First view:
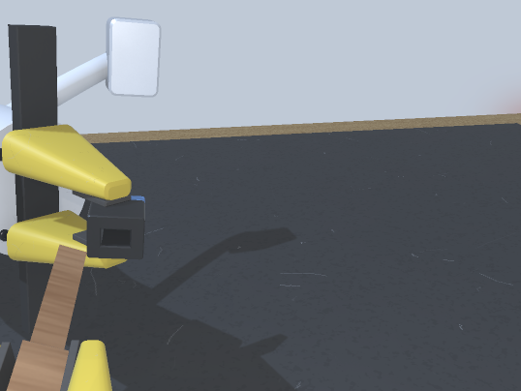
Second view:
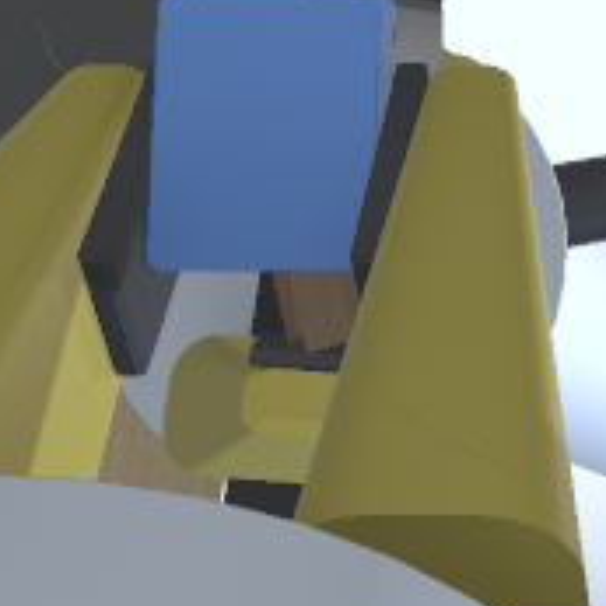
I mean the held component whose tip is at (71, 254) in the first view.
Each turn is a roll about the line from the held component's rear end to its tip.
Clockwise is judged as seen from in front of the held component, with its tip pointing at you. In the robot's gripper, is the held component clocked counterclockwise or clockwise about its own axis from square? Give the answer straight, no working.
counterclockwise
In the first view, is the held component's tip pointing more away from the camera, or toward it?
away
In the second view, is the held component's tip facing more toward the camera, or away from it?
toward
